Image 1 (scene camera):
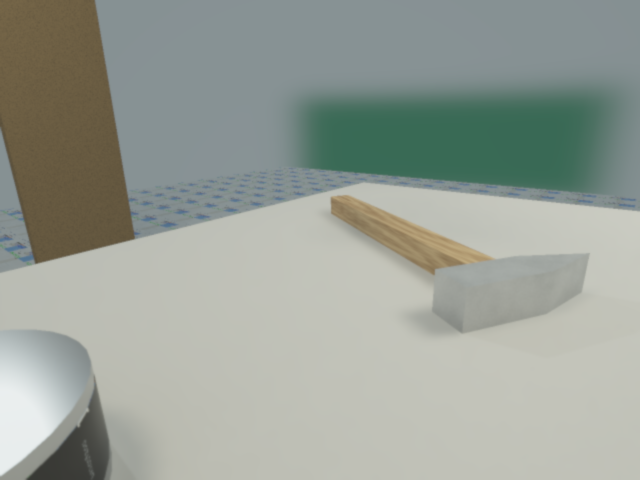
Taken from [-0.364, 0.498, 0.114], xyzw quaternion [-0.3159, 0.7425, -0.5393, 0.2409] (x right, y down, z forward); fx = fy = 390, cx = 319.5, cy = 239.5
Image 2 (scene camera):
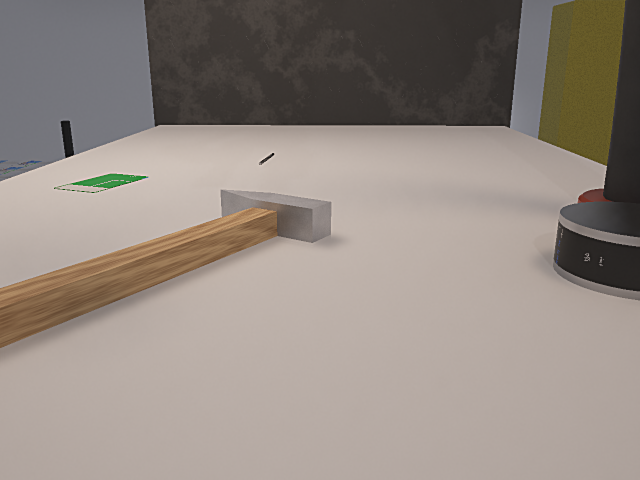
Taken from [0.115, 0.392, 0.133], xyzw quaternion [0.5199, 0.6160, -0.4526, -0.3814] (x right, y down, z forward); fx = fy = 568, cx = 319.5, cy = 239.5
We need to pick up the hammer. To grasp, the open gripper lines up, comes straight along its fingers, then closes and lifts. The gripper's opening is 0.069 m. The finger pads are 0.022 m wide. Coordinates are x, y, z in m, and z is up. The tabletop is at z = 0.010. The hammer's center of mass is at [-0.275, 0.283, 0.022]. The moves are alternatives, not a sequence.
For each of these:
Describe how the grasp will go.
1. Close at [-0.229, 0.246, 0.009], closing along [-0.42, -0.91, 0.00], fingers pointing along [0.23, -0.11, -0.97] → A finger hits the table on the way in.
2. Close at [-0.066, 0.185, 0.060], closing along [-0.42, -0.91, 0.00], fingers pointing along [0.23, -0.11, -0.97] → The fingers miss it, and close on air.
